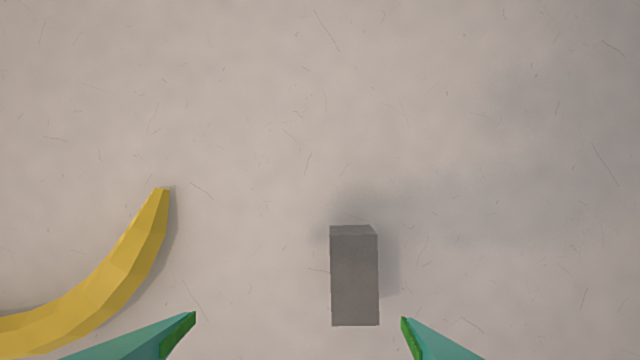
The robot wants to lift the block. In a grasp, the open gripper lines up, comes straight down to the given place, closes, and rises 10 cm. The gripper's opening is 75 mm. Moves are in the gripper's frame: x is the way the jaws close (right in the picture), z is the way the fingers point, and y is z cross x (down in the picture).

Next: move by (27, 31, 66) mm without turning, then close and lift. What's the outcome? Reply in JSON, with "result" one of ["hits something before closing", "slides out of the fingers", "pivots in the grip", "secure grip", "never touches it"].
{"result": "never touches it"}

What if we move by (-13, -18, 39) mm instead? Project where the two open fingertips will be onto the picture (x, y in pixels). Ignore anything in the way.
(200, 246) and (358, 249)

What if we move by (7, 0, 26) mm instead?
(234, 294) and (406, 299)

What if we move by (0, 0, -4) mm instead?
(193, 321) and (403, 326)
